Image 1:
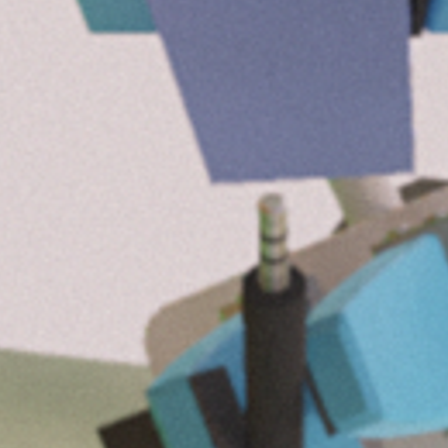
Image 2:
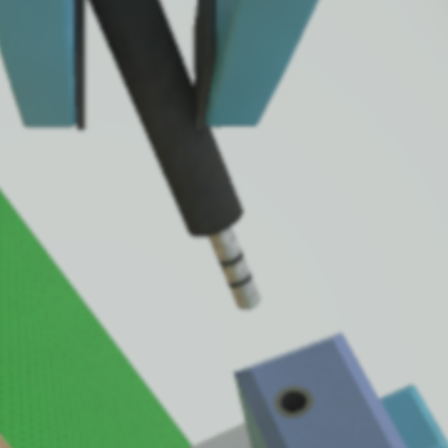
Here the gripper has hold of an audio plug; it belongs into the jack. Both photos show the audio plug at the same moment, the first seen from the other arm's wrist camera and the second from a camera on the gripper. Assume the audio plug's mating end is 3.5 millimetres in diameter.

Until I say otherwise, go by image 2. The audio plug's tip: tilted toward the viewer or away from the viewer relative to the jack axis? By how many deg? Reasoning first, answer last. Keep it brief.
If it were straight, the audio plug would be seen about 40° from end-on
It's seen about 60° from end-on
Its tail end leans 60 - 40 = 20° away from the viewer, so its tip points toward the viewer
Answer: 20° toward
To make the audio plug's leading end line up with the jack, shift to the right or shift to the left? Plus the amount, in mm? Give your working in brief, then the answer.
Tip at (250, 305), jack at (293, 401)
Gap along the axis ≈ 25.0 mm
Pushed straight in, it lands at (270, 406)
Its miss has a component of 23.1 px to the left
Scale that way ≈ 6.46 px/mm
Offset = 23.1 / 6.46 = 3.6 mm
Answer: 3.6 mm right
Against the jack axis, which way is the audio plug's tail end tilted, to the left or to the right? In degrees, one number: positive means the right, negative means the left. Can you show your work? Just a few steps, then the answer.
Tip at (250, 305)
30 mm back along its center line: (171, 114)
If it were straight, that would be at (217, 144)
The difference has a component of 42.1 px to the left
At about 8.27 px/mm, that's 42.1 / 8.27 = 5.1 mm
Its tail end leans asin(5.1 / 30) = 10° that way, so its tip points to the right
Answer: -10
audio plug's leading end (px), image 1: (272, 200)
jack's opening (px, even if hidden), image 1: (280, 83)
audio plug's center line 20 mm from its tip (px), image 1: (274, 316)
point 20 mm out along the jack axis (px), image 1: (299, 173)
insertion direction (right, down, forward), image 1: [-0.13, -0.30, -0.94]
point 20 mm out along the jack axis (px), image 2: (279, 322)
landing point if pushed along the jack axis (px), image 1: (244, 93)
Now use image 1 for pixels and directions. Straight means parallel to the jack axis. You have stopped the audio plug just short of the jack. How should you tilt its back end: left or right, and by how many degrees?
Right, 10°
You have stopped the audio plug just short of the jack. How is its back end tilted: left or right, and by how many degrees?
Left, 10°
